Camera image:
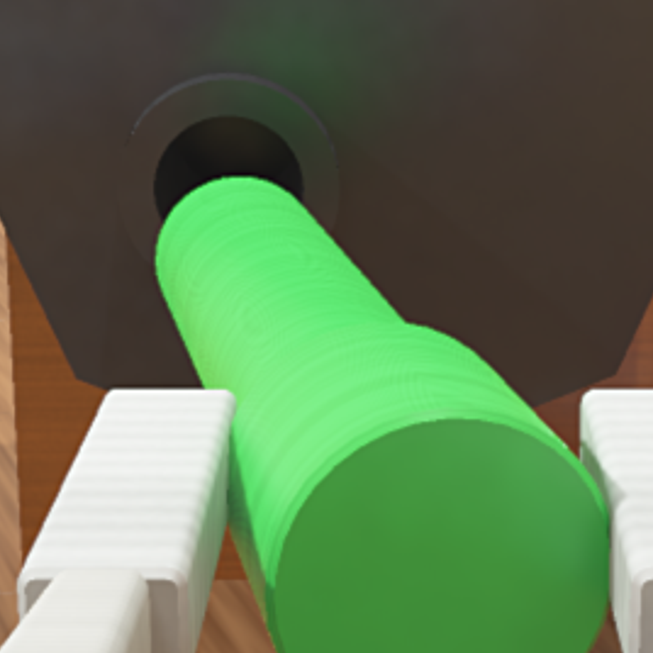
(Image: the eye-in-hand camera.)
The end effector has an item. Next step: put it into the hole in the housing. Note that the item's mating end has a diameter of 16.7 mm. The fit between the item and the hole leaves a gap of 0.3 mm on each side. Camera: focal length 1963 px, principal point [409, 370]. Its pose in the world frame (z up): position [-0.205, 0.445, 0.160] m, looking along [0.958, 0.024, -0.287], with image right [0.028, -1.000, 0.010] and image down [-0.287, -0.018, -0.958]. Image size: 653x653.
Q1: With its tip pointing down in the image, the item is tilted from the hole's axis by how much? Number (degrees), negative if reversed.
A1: 1
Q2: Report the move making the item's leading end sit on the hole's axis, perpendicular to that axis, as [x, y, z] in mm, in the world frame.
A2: [-0.2, 1.8, 1.2]
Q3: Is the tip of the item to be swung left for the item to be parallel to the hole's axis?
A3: No
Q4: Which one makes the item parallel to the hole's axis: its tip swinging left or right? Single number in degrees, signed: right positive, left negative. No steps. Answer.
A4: 9
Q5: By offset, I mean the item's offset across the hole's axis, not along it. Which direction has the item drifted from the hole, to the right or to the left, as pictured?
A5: It has drifted to the right.
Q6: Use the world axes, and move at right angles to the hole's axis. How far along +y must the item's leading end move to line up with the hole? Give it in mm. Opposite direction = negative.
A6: 1.8
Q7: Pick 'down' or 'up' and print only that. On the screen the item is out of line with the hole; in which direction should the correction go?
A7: up
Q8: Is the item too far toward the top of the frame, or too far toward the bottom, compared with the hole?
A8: Too far toward the bottom
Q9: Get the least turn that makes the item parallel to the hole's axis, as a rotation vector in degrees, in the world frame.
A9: [0, -1, -9]
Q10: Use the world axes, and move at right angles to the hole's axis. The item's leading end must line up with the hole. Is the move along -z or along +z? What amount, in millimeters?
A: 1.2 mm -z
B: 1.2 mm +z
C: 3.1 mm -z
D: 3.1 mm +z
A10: B
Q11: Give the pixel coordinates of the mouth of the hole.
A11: [229, 190]
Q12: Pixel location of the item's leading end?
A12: [238, 258]
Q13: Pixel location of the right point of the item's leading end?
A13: [319, 254]
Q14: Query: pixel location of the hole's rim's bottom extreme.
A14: [231, 263]
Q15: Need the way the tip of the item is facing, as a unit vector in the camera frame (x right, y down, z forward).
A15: [-0.22, -0.27, 0.94]
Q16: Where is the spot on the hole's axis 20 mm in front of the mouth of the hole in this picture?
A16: [223, 227]
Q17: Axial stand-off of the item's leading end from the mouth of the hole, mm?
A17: Can't tell exactly when looking along the axis: about 26 to 50 mm. A side view would settle it.
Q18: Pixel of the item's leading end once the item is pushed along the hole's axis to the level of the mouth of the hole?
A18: [244, 200]
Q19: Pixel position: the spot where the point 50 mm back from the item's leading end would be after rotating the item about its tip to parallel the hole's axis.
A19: [223, 409]
